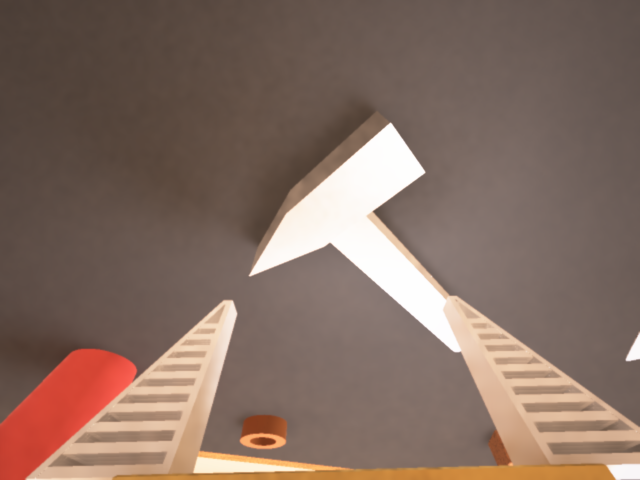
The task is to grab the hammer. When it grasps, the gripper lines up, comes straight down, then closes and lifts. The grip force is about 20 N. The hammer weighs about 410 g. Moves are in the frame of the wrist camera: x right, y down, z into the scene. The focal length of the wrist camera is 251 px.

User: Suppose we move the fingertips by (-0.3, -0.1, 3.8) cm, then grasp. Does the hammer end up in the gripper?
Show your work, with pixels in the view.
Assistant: Open fingertips: (250, 289) and (409, 286)
Their height above the table: 1.3 cm
Way in: a finger hits the hammer at (413, 287).
Answer: No.

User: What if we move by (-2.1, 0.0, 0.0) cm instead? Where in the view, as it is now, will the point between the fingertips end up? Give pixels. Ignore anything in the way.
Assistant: (296, 305)

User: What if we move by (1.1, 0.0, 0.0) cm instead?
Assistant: (363, 305)
